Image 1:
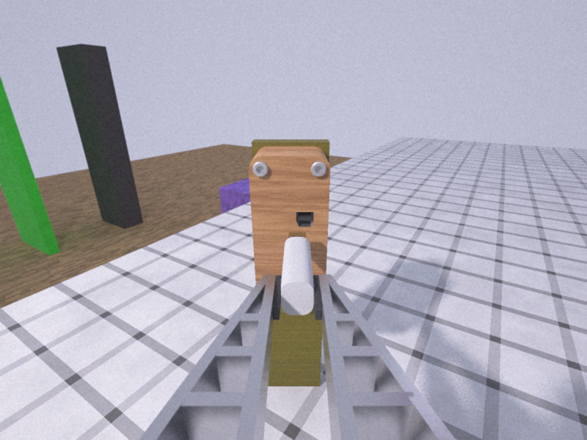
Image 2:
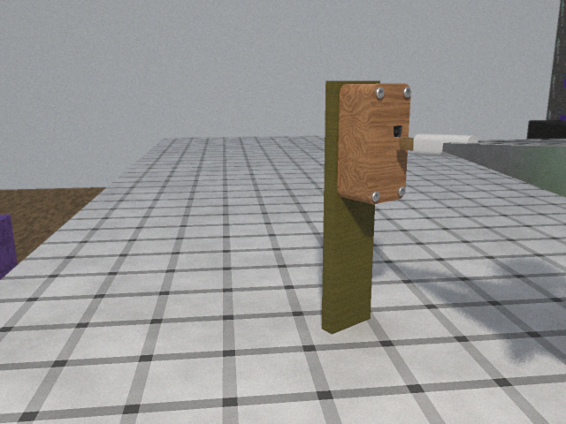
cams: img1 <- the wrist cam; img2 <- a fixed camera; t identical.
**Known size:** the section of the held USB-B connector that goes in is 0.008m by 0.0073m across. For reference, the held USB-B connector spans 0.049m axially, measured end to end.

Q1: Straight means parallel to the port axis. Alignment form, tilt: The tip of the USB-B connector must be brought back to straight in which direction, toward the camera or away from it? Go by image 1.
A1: The tip must be brought back 2.5° toward the camera.
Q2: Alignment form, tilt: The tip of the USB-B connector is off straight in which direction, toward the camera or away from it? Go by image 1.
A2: The tip is off straight by 2.5° away from the camera.
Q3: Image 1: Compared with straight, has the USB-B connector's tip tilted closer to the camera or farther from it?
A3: Farther from the camera.
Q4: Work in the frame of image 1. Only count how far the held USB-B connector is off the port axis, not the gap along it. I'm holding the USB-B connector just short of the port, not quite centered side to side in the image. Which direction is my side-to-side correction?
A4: Rightward.
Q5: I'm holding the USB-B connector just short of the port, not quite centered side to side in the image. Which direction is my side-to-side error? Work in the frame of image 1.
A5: Leftward.
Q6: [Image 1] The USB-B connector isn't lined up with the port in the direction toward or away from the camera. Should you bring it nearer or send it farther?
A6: Nearer
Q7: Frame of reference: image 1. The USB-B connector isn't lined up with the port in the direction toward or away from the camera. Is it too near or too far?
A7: Too far
